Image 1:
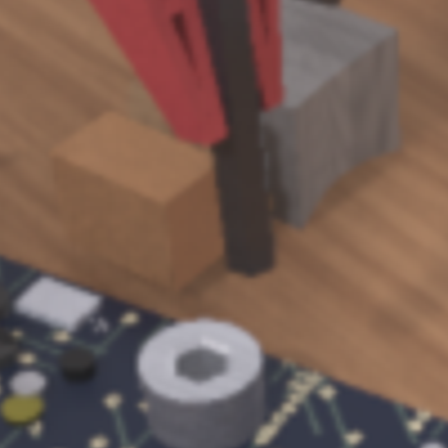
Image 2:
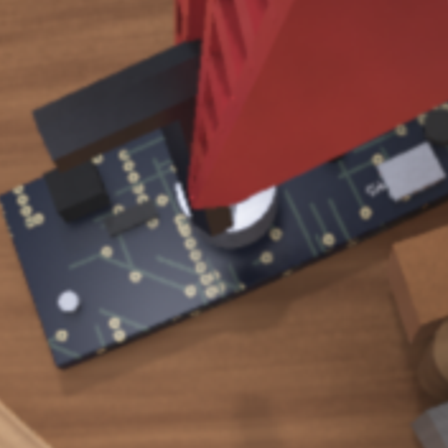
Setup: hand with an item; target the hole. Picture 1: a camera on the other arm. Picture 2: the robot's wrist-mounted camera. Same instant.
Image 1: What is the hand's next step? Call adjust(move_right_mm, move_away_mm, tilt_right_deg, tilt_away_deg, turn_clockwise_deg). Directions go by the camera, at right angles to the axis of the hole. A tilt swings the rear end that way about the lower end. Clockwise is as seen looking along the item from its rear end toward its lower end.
adjust(-8.9, -4.6, 1, -1, 1)
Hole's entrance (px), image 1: (200, 360)
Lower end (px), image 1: (252, 263)
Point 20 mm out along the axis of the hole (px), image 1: (186, 250)
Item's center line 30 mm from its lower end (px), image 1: (230, 78)
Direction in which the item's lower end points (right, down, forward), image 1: [-0.02, 0.67, 0.74]
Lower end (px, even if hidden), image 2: (215, 214)
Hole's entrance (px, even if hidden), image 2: (225, 184)
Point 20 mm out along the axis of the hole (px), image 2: (214, 141)
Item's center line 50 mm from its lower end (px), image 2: (178, 75)
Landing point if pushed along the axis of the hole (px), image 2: (222, 237)
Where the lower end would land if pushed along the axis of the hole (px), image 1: (258, 334)
